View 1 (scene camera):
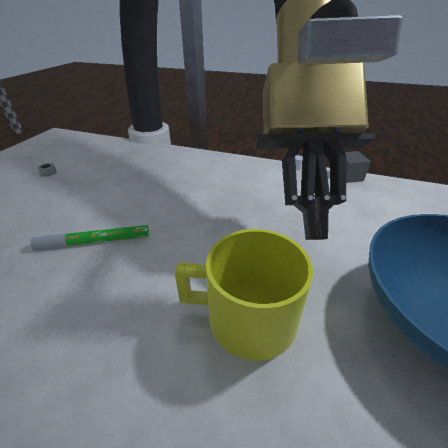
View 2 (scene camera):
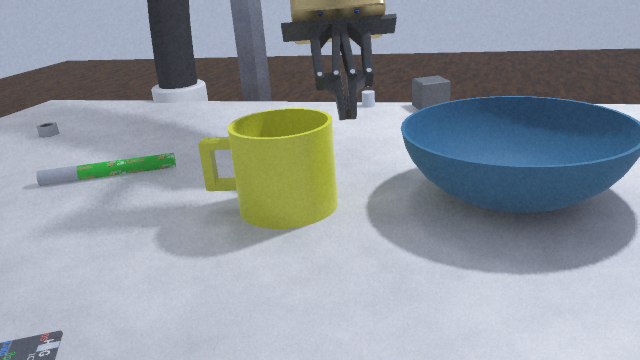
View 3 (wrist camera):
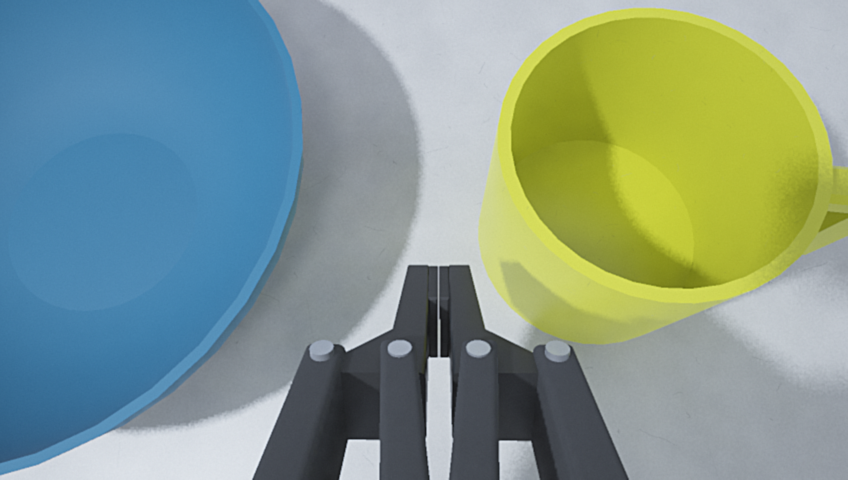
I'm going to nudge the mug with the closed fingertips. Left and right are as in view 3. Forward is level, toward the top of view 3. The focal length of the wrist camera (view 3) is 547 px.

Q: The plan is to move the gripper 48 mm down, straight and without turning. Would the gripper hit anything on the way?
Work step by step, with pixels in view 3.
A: Path of the gripper's tip: (438, 294) to (438, 324)
Height above the table: 67 mm to 19 mm
Nothing is in the way.
Answer: No
